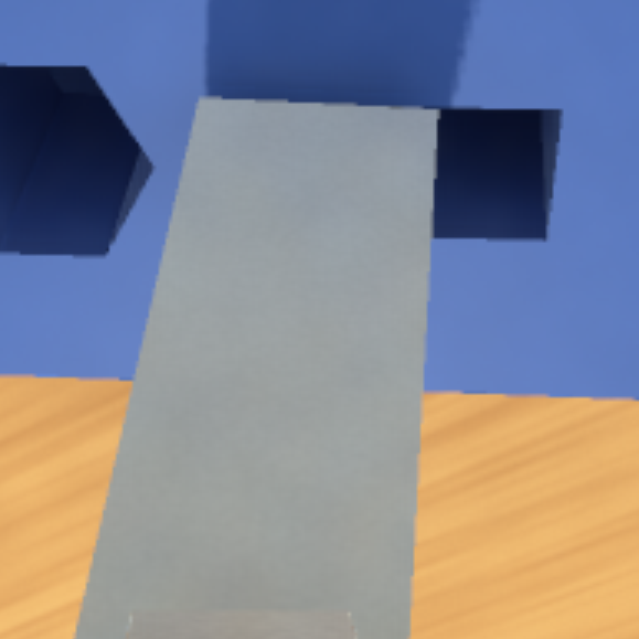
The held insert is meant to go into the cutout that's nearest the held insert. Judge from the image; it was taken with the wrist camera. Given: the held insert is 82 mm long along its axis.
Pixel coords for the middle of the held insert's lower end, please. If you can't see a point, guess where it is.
(316, 160)
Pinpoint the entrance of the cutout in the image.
(436, 174)
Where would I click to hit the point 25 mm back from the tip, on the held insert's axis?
(292, 334)
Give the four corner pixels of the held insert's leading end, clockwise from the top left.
(209, 101), (428, 112), (418, 217), (212, 206)
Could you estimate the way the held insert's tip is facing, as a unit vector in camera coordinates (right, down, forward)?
[0.11, -0.77, 0.63]
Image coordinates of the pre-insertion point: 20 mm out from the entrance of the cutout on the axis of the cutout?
(430, 290)
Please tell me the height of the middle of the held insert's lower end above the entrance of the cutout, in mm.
1.9 mm
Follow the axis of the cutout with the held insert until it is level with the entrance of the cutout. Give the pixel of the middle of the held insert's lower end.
(318, 151)
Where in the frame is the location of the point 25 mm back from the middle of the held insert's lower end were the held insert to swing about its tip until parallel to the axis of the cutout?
(292, 309)
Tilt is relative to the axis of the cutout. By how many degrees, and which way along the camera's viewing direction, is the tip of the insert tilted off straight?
5.3° toward the camera
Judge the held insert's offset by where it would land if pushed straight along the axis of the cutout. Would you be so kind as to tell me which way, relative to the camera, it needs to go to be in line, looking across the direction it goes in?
Away from the camera
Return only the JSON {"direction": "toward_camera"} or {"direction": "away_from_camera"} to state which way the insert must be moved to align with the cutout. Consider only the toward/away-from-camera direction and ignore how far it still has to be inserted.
{"direction": "away_from_camera"}
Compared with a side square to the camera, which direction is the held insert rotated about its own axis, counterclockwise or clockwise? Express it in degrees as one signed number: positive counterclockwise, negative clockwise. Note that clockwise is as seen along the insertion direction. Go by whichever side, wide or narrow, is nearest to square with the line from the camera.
5.3
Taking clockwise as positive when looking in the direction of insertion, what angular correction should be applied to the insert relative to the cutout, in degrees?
-1.8°
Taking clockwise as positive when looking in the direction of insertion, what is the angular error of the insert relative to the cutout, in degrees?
1.8°
